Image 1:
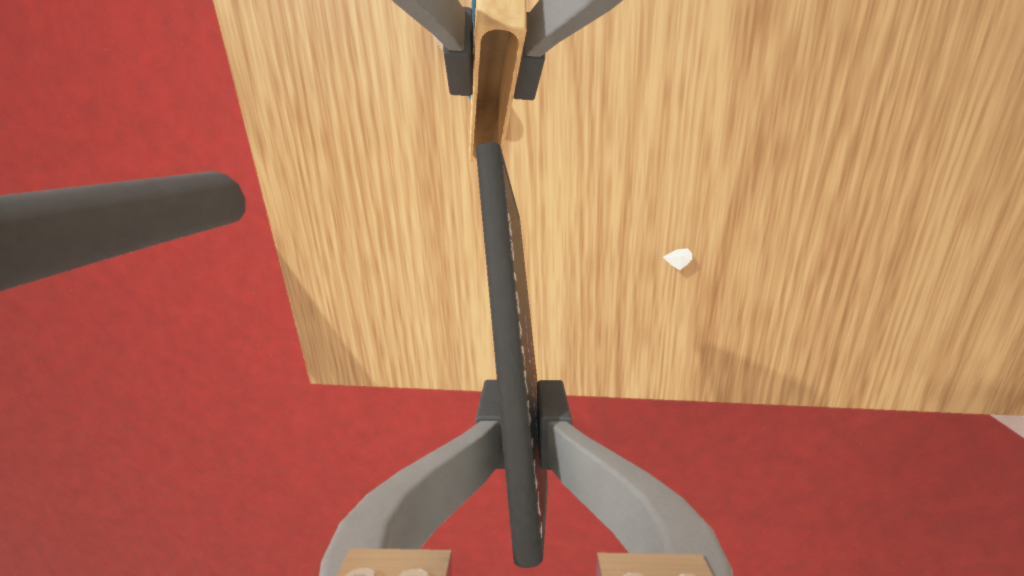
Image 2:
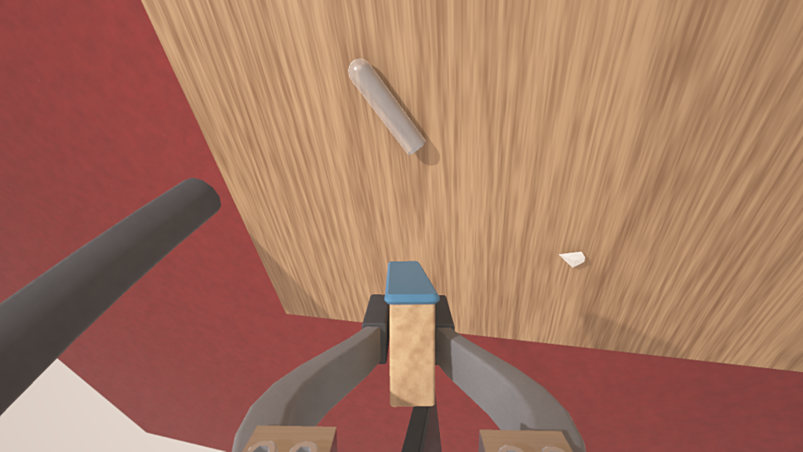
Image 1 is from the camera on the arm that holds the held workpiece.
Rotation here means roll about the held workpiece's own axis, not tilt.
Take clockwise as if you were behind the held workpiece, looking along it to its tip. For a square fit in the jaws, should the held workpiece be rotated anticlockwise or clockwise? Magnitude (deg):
5° clockwise
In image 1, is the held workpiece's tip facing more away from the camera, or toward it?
Away
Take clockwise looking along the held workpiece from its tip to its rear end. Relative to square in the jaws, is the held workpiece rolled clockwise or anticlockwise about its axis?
Clockwise
